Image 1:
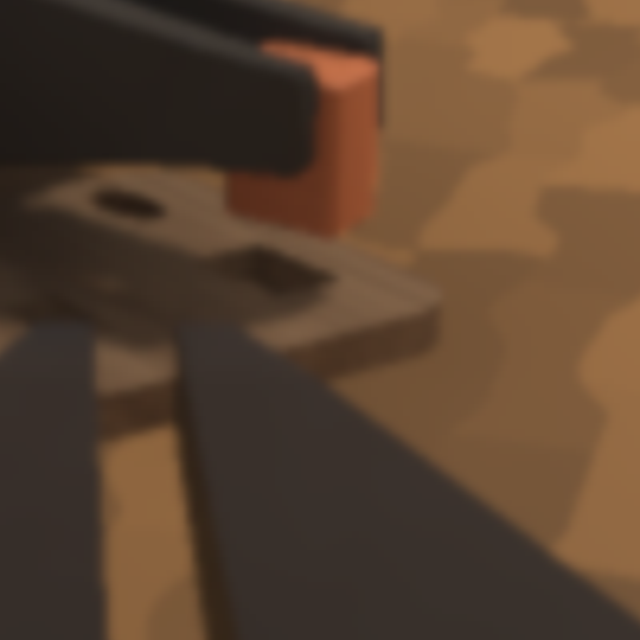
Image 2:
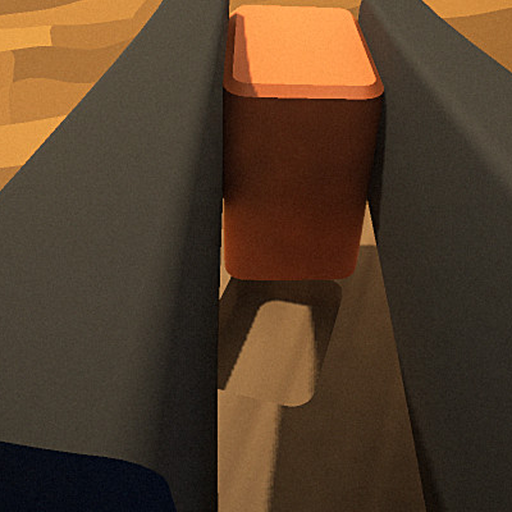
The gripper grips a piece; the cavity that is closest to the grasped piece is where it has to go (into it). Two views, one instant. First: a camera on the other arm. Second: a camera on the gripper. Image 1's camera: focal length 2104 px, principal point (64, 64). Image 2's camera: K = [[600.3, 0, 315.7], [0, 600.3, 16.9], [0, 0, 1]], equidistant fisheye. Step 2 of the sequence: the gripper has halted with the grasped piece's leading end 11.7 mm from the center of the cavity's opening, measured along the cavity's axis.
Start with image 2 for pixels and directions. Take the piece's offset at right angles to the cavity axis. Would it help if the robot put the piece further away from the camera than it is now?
No

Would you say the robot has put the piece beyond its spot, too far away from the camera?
Yes

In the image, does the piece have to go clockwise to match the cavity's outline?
Yes.

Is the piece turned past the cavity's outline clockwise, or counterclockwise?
counterclockwise

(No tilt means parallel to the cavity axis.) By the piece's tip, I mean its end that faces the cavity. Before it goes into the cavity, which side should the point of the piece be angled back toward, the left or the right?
It should be angled back toward the right.

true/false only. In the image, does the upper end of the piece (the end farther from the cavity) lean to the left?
false
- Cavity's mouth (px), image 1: (266, 269)
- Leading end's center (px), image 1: (300, 214)
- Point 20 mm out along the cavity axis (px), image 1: (270, 151)
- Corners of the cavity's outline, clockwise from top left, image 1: (188, 259), (263, 242), (346, 279), (270, 298)
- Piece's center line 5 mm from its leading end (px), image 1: (300, 185)
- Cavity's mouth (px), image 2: (269, 329)
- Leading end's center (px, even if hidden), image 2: (286, 224)
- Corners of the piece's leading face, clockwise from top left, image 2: (234, 177), (330, 178), (349, 278), (232, 279)
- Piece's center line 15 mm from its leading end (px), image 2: (293, 124)
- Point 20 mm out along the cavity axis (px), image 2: (262, 216)
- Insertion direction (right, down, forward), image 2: [-0.01, 0.92, 0.39]
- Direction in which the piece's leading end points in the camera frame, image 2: [-0.08, 0.92, 0.38]
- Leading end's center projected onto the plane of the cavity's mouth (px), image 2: (287, 285)
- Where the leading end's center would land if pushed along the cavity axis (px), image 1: (297, 284)

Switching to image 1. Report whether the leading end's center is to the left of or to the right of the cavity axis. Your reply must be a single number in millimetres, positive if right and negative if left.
5.0

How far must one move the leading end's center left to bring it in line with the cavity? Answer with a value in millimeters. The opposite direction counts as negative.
5.0
